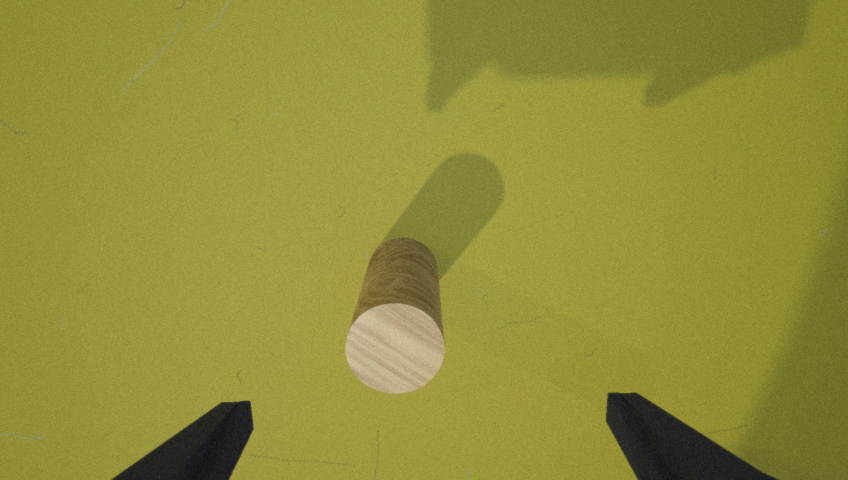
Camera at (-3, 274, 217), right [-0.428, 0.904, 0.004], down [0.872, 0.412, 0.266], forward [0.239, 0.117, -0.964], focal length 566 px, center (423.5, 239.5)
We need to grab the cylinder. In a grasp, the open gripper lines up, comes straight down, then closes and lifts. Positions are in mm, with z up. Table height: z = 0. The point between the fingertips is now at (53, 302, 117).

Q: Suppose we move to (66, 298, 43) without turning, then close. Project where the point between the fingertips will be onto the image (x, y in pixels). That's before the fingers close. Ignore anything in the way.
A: (398, 311)

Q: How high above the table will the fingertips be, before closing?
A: 43 mm

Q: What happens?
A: It's held firmly, and lifts cleanly.
